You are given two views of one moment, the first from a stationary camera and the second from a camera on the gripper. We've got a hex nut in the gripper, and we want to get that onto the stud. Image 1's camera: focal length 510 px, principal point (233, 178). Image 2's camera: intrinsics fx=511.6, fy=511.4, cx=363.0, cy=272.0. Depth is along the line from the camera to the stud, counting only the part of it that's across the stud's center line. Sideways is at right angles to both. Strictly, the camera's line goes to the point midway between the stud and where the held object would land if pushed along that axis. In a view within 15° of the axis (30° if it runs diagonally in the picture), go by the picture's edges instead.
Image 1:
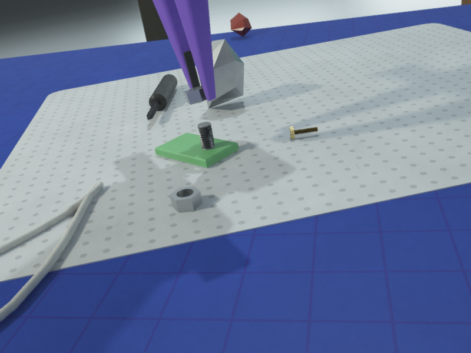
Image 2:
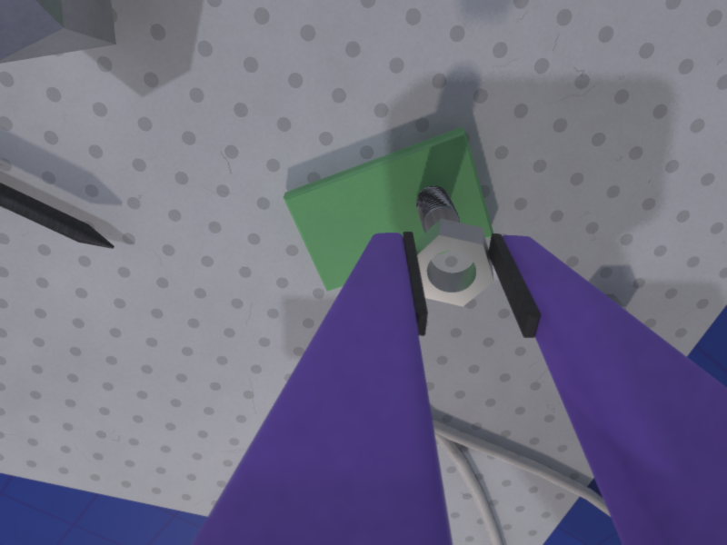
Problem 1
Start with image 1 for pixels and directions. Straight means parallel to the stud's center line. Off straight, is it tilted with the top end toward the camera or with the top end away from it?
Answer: Top away
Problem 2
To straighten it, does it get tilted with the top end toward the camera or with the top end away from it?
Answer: Top toward
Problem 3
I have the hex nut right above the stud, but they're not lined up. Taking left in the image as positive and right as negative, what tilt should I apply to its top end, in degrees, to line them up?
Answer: -8°
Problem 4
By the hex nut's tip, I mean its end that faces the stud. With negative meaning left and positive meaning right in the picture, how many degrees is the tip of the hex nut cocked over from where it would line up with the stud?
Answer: 8°
